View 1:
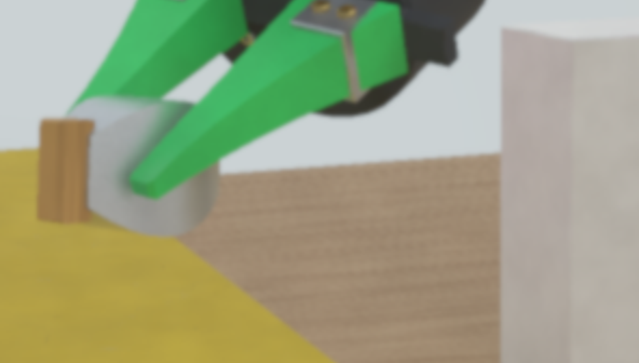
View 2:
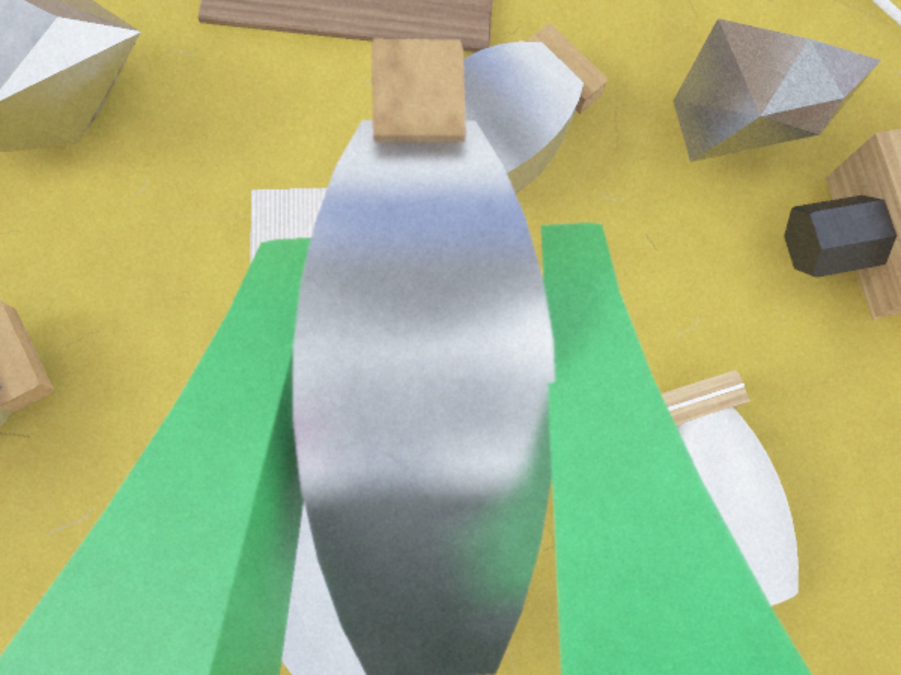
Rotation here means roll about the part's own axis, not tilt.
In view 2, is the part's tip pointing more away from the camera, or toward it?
Away
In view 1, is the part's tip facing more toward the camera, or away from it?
Toward
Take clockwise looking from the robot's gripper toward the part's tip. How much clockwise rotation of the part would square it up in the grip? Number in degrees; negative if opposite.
-9
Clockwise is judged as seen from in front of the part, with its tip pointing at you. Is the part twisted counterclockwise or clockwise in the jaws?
Counterclockwise
